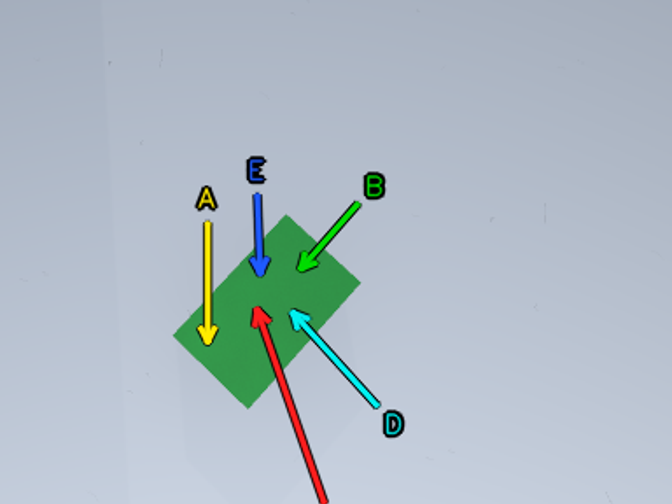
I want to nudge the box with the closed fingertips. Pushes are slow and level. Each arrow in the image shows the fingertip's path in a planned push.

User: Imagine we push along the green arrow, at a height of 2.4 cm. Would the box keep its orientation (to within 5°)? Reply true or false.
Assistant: true
